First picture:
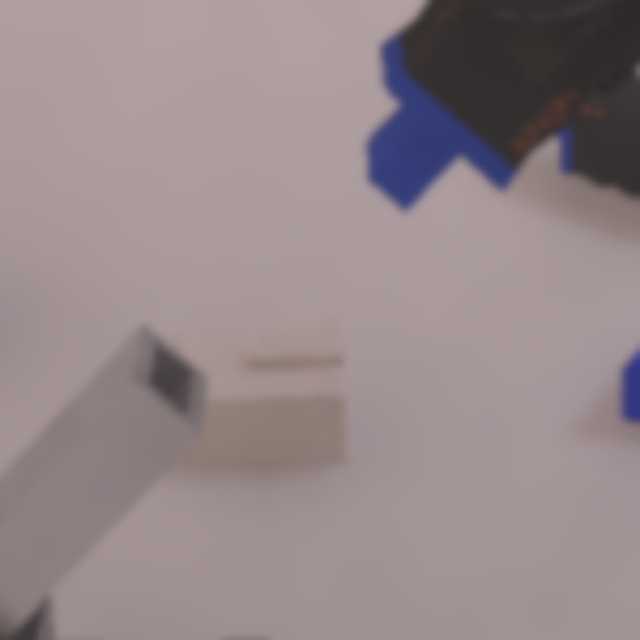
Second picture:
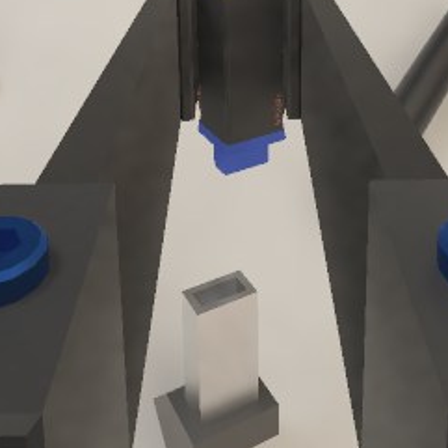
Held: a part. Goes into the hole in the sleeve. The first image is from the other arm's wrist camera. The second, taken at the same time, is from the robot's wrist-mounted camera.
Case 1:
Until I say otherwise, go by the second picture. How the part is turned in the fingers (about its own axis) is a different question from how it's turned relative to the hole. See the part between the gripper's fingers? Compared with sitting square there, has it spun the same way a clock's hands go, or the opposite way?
It has spun the opposite way to a clock's hands, by 30°.
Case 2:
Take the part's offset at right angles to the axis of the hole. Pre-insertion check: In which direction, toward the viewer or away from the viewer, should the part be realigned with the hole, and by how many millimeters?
Toward the viewer, 2.4 mm
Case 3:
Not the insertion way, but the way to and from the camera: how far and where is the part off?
2.4 mm too far from the camera
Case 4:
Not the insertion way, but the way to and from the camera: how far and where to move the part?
2.4 mm closer to the camera
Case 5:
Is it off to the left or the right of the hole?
right
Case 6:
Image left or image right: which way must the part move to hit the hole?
Image left
